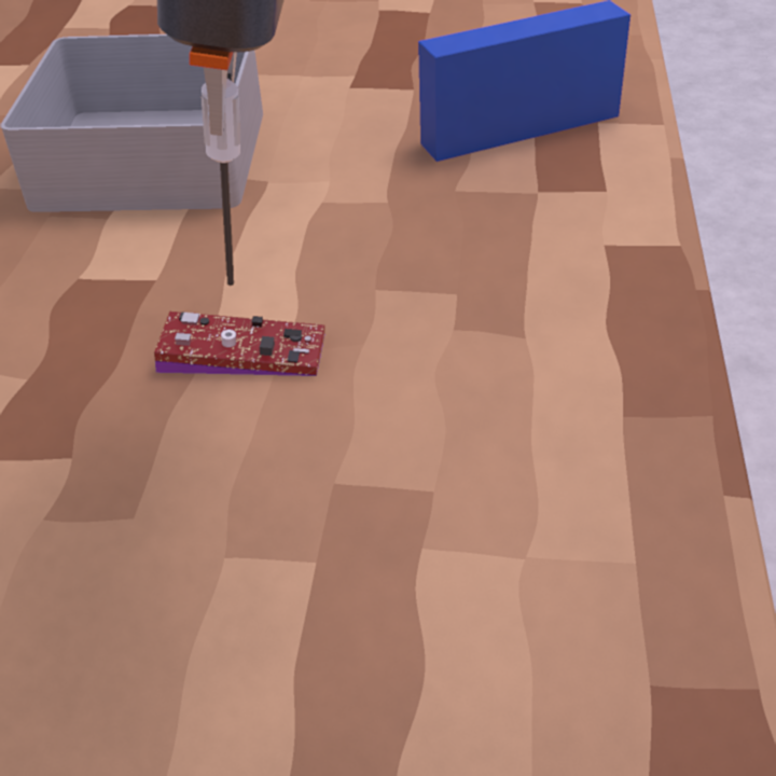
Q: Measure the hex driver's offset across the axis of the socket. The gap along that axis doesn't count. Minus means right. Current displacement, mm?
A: -3.2 mm
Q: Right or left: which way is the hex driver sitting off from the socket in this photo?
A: right
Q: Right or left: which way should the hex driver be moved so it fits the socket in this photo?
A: left
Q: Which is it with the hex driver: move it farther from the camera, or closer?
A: Move it farther from the camera, 1.7 mm.
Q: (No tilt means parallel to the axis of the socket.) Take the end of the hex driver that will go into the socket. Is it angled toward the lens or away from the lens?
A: Away from the lens
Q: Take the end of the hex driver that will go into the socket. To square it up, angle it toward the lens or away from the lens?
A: Toward the lens
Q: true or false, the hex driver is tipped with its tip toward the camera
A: false
